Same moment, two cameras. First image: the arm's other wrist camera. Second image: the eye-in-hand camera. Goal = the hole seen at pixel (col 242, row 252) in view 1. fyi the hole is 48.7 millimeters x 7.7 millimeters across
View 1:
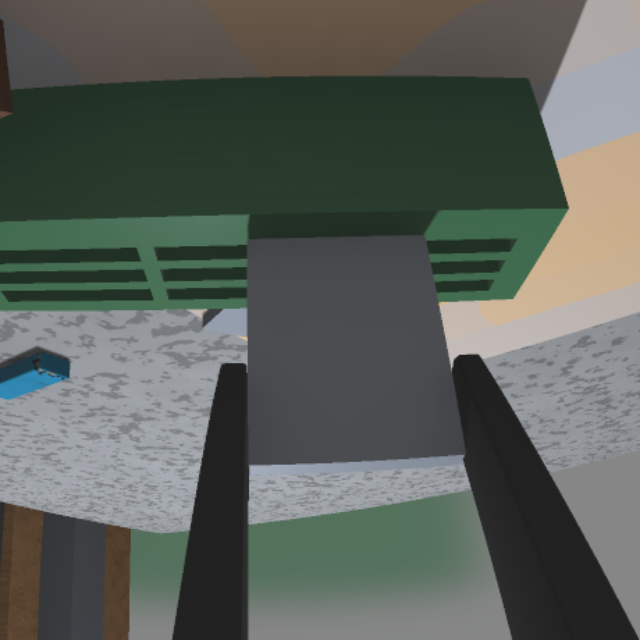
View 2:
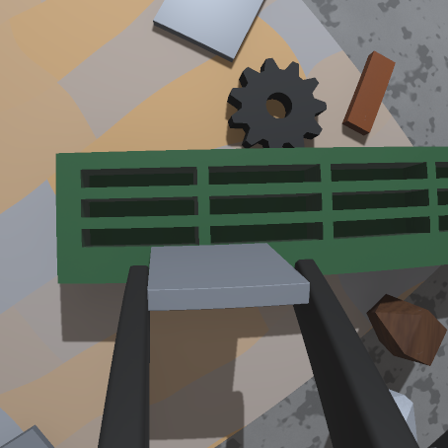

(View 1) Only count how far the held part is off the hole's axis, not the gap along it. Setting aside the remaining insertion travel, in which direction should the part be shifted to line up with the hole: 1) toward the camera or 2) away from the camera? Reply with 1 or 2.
2

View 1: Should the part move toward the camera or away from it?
away

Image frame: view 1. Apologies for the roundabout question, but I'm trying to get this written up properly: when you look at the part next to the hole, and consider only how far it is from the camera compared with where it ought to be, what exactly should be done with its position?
Move it farther from the camera

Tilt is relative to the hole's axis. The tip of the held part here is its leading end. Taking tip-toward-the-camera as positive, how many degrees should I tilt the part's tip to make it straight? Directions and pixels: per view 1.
9 degrees

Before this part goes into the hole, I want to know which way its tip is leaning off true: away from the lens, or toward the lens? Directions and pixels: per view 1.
Away from the lens

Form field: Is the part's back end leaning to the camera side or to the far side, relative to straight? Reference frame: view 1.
The back end leans 9° to the camera side.

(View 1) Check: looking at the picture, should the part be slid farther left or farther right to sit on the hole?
Farther left
